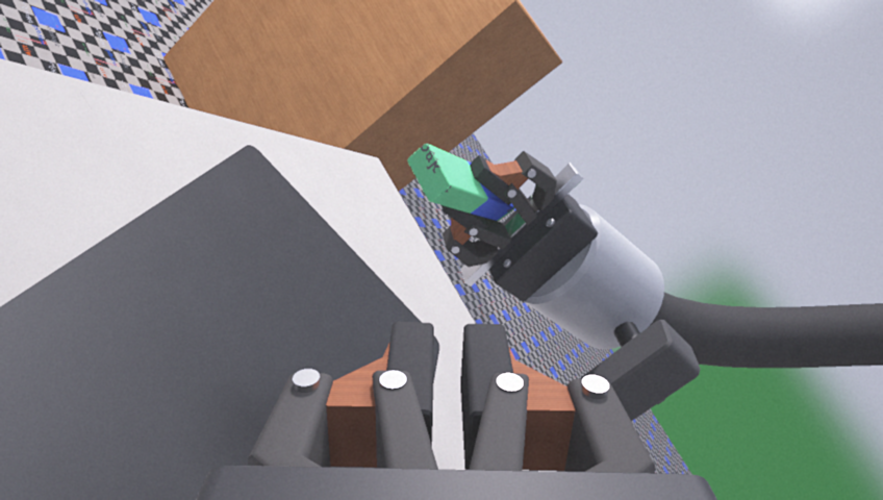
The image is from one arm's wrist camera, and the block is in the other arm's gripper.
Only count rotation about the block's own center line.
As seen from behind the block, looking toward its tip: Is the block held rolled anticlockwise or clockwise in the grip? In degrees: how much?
8.8 degrees anticlockwise
